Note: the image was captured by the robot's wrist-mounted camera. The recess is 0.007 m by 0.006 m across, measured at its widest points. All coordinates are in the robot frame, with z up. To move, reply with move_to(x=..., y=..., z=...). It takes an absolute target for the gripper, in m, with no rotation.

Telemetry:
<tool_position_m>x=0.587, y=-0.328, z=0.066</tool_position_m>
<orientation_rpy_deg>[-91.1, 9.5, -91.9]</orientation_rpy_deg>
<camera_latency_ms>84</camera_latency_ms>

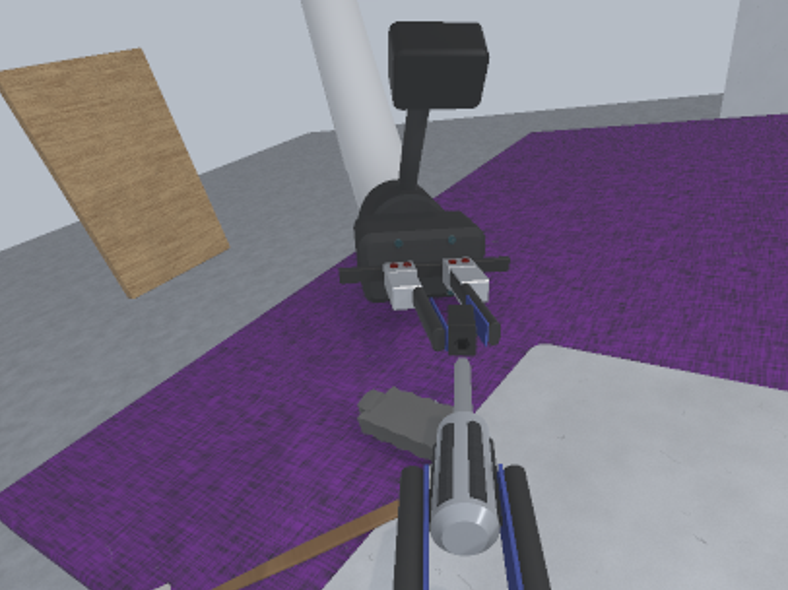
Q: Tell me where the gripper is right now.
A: x=0.587, y=-0.328, z=0.066
